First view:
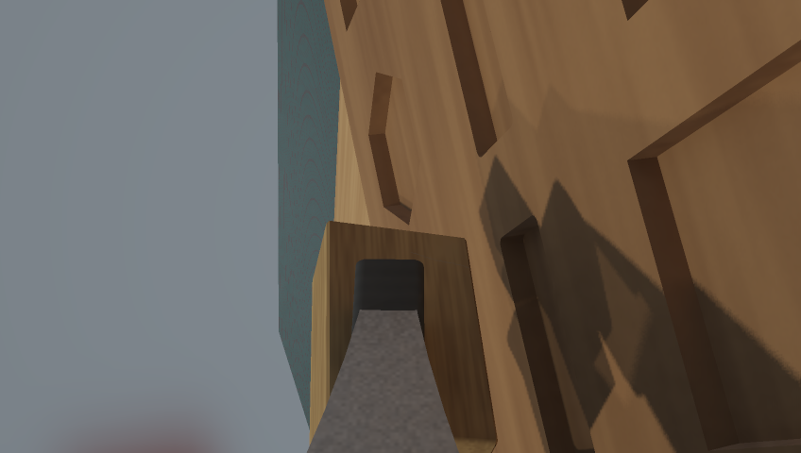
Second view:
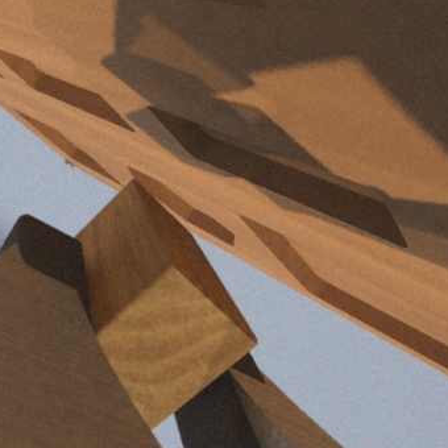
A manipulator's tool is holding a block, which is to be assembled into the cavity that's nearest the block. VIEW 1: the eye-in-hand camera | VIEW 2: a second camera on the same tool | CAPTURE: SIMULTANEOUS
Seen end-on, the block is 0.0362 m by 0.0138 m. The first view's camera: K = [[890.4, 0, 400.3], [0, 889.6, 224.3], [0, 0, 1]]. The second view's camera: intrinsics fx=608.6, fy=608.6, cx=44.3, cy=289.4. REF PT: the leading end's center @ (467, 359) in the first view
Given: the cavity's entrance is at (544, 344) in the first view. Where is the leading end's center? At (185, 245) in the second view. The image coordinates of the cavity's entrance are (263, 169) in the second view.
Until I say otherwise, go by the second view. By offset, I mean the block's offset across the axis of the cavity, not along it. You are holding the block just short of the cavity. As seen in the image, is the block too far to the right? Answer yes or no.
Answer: No

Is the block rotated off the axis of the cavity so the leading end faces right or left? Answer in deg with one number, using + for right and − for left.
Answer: 12

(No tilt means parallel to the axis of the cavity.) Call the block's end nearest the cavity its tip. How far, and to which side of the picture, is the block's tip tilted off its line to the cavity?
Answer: 12° to the right

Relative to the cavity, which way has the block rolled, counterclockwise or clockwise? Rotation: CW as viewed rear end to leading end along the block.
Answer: Counterclockwise

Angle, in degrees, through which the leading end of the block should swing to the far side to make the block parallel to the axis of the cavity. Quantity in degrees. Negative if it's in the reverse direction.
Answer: 11

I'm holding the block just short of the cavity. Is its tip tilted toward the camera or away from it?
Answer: Toward the camera.

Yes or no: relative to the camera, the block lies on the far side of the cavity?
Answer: No

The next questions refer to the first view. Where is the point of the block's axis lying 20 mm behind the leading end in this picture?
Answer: (328, 345)

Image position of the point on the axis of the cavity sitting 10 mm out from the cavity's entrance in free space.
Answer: (484, 356)

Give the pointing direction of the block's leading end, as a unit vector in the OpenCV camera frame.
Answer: [0.97, 0.13, 0.20]

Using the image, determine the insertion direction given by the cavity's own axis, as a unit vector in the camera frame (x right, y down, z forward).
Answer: [0.95, -0.13, 0.30]

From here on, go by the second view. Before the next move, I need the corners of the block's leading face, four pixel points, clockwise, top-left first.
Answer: (133, 176), (192, 234), (262, 344), (174, 262)

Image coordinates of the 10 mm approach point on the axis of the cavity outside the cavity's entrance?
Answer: (218, 231)

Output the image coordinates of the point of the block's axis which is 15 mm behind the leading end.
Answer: (104, 320)

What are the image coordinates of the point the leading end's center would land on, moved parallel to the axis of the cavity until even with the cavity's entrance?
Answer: (252, 153)

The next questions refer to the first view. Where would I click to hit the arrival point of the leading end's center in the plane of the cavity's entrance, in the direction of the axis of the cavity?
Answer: (557, 341)
